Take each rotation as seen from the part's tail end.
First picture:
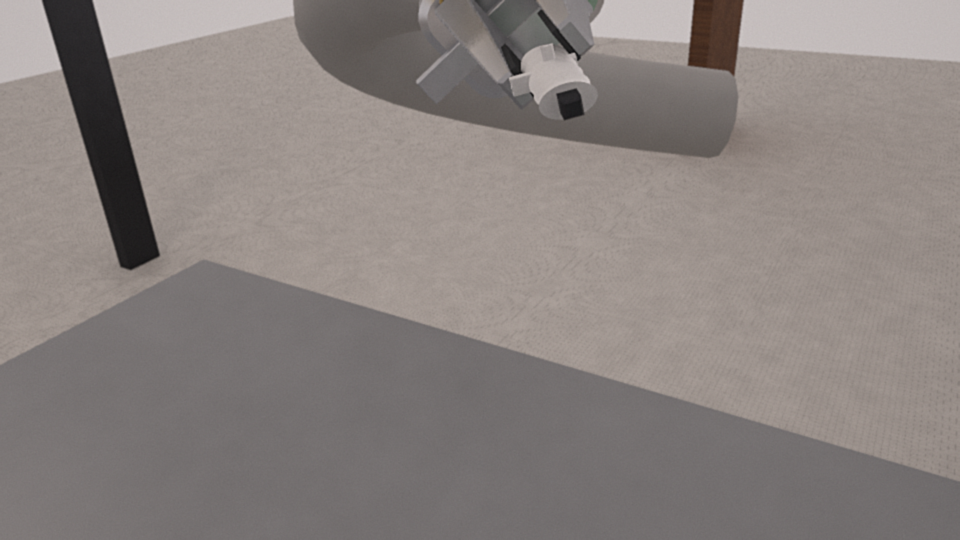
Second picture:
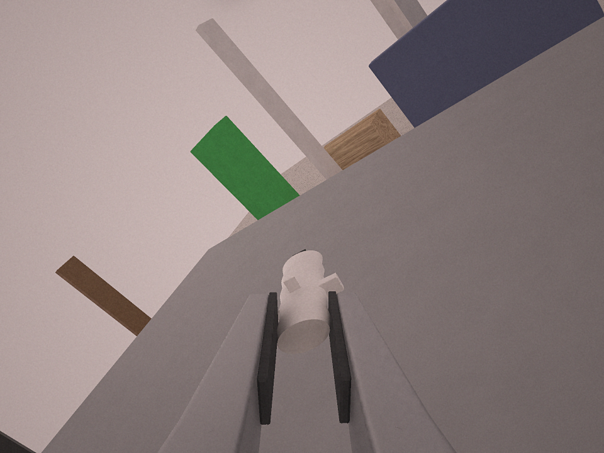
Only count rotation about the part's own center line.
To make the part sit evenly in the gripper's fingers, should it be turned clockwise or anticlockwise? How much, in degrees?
clockwise, 28 deg
